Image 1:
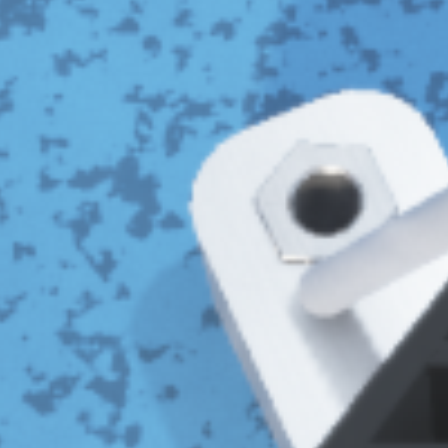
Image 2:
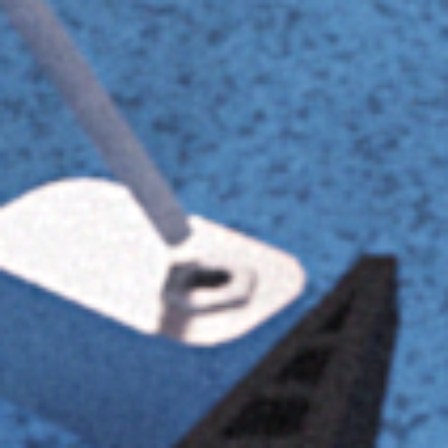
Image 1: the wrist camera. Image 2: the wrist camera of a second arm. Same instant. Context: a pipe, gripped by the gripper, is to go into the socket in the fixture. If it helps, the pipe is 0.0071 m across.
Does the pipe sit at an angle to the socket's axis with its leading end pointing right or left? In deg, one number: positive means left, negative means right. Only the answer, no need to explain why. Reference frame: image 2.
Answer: -24
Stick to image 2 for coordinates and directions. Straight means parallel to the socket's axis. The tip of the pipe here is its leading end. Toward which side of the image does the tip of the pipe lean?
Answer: Right
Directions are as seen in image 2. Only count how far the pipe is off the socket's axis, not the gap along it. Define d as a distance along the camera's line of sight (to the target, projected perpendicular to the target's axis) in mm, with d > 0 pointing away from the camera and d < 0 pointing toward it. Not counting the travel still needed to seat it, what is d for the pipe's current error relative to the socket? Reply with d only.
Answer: 12.2
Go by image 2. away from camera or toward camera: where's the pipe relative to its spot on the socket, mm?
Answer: away from camera, 12.2 mm
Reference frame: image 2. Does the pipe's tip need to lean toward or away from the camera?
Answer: It needs to lean toward the camera.
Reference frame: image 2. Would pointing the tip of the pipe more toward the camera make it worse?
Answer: No
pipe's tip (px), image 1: (323, 290)
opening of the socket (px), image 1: (326, 201)
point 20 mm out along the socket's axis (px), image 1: (322, 146)
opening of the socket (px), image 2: (207, 277)
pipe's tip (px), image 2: (179, 238)
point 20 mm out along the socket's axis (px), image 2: (203, 185)
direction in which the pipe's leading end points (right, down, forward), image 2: [0.32, 0.69, 0.65]
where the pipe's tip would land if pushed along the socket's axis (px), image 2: (180, 245)
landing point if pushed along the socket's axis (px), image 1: (323, 293)
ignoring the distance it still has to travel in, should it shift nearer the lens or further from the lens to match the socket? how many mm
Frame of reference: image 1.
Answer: further from the lens, 13.1 mm
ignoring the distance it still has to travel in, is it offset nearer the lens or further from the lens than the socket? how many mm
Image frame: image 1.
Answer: nearer the lens, 13.1 mm
